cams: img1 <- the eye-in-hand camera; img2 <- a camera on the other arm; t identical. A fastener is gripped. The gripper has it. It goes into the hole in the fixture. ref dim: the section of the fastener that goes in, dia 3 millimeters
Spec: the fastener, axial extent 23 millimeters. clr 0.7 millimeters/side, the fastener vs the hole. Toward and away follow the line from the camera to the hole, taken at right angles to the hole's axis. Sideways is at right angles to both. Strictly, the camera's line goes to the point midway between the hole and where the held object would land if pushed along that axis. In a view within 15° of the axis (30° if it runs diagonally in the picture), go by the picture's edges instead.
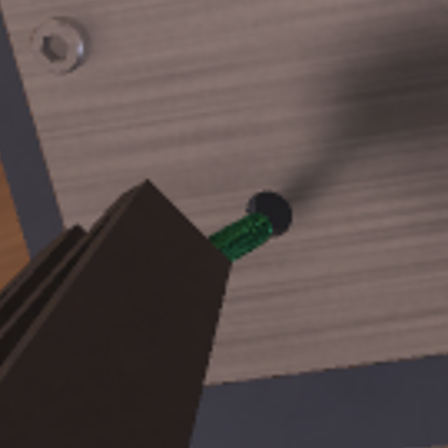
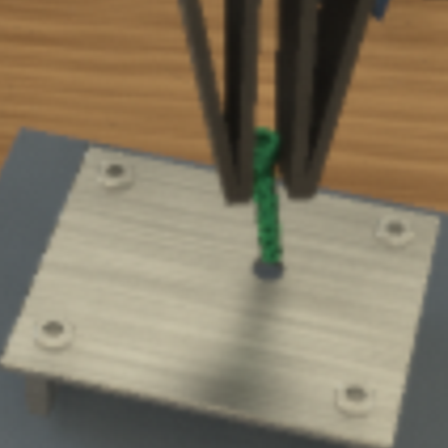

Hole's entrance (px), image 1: (269, 214)
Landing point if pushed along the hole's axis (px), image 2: (269, 266)
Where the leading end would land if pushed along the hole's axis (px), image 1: (269, 219)
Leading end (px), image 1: (256, 228)
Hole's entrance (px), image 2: (268, 268)
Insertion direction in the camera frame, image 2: [-0.04, 0.62, 0.78]
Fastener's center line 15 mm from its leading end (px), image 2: (264, 182)
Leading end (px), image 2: (271, 254)
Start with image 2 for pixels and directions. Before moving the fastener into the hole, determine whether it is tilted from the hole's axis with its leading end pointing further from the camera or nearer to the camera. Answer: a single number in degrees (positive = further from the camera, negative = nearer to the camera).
6.7
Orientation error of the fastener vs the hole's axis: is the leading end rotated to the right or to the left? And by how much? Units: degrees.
6.7° right
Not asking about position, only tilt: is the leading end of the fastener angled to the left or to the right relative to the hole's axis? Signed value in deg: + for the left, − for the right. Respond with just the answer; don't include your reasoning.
-6.7
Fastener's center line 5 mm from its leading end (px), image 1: (232, 242)
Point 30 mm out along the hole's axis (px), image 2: (286, 96)
